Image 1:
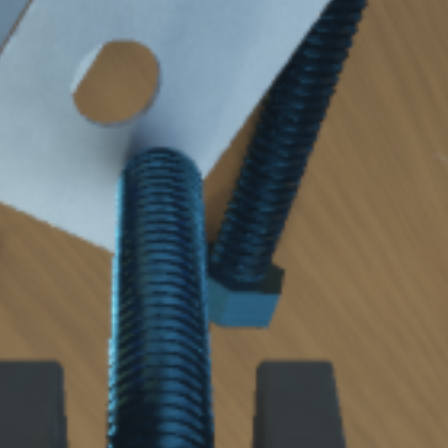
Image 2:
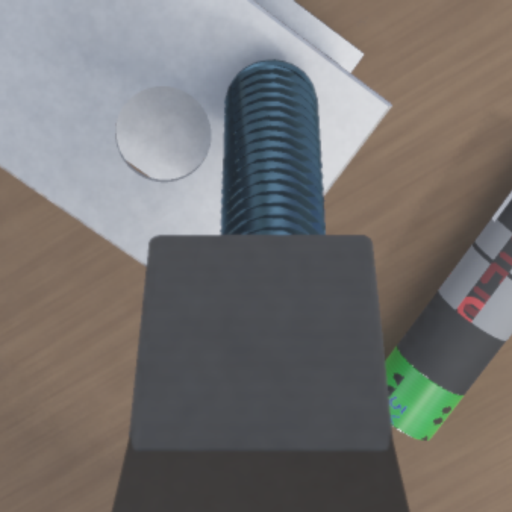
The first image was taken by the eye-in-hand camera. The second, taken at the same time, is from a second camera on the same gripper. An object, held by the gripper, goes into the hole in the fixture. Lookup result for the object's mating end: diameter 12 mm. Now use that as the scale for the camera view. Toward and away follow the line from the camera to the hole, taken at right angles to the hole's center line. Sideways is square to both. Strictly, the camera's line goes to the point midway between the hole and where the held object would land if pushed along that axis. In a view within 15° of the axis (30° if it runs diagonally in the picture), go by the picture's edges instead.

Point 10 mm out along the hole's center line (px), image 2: [158, 150]
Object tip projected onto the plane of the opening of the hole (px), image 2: [271, 95]
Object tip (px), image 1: [160, 182]
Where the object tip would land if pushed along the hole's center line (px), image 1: [153, 172]
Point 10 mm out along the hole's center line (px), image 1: [142, 118]

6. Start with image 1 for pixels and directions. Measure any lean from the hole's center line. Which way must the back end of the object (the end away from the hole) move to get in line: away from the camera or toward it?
Away from the camera
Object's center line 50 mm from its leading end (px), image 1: [160, 412]
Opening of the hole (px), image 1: [117, 84]
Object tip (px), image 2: [271, 99]

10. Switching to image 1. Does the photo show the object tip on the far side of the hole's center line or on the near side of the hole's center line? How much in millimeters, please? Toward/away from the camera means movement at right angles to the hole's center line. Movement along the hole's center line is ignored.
Far side, 15 mm

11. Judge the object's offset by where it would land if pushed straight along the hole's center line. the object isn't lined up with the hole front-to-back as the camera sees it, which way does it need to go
forward, toward the camera
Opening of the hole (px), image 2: [163, 134]
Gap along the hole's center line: 3 mm

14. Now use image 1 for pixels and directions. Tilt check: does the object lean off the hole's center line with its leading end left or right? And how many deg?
Right, 17 degrees

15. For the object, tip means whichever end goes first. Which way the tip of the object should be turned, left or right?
It should be turned to the left.

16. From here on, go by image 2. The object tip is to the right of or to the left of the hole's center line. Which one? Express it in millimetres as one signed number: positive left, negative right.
-14

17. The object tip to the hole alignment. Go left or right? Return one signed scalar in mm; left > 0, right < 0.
14

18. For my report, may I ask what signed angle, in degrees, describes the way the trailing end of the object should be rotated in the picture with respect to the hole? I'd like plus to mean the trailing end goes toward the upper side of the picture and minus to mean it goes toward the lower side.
+20°

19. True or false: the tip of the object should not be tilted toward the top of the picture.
True
